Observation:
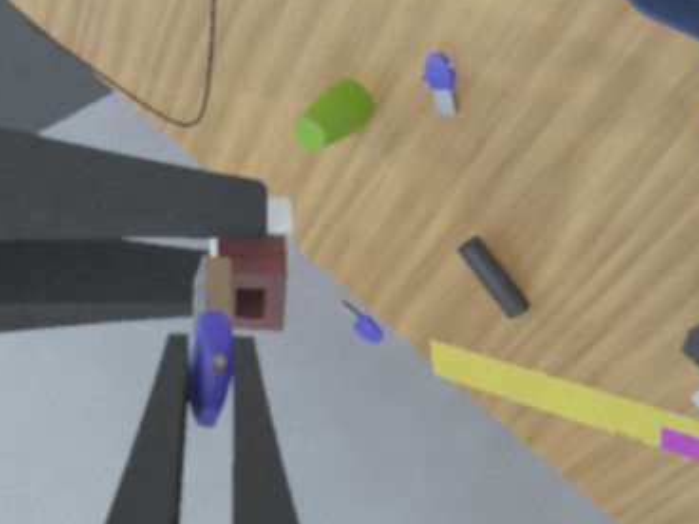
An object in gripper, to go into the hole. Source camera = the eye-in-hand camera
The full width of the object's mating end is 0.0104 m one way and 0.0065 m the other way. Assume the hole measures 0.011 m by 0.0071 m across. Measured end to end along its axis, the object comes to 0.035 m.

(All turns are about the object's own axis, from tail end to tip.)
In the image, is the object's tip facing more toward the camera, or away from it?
away
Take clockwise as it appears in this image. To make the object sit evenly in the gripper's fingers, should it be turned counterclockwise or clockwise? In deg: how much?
12 deg counterclockwise
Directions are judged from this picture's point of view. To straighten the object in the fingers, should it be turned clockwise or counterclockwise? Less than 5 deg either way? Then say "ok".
counterclockwise
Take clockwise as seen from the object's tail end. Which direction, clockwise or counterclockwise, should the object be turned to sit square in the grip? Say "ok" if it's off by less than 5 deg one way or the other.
counterclockwise
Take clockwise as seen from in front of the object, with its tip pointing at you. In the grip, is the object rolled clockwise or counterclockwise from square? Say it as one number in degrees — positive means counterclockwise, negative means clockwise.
12
